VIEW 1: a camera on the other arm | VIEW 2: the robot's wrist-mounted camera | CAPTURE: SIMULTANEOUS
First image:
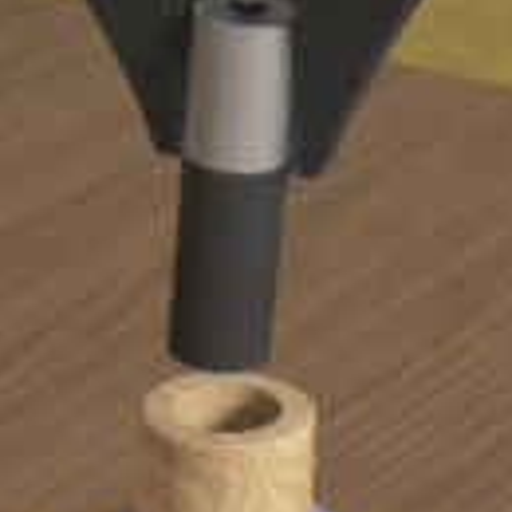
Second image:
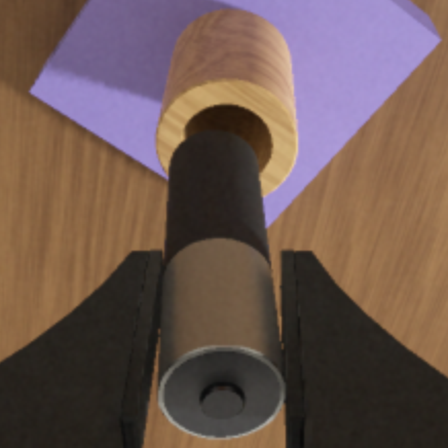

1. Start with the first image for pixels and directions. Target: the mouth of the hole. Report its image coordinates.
(227, 407)
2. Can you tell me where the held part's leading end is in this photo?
(218, 352)
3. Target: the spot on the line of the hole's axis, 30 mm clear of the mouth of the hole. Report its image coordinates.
(233, 208)
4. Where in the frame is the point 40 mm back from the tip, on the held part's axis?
(242, 80)
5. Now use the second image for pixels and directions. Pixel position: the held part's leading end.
(213, 168)
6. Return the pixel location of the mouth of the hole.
(226, 145)
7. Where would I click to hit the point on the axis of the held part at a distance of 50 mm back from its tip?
(222, 396)
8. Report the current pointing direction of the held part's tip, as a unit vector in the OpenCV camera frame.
[-0.06, -0.54, 0.84]
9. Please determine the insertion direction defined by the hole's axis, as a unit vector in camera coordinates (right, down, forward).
[0.00, -0.54, 0.84]
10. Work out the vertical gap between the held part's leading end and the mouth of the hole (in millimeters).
8.1 mm
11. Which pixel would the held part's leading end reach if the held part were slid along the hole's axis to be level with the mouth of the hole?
(215, 144)
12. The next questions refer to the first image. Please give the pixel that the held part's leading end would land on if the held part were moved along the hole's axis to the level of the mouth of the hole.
(216, 404)
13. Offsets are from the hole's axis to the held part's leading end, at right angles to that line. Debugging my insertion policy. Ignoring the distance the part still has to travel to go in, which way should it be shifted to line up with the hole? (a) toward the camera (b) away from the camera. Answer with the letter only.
a
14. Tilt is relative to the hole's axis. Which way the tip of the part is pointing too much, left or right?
It points too much to the left.
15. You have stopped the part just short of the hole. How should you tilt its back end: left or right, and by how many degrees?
Left, 3°
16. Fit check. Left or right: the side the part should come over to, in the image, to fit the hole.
Right
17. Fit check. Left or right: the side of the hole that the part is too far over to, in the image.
Left
